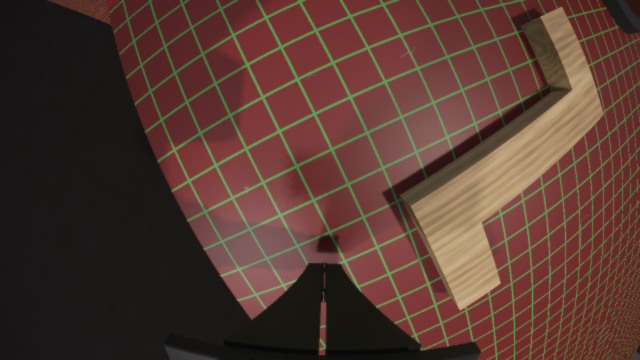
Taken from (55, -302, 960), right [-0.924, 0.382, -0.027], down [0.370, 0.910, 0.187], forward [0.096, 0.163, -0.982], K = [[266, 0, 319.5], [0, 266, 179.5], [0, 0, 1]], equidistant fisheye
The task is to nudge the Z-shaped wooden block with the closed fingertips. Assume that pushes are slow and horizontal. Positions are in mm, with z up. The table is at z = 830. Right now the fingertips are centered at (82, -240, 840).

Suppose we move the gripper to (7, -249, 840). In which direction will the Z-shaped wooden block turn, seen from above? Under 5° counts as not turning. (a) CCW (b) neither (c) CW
b
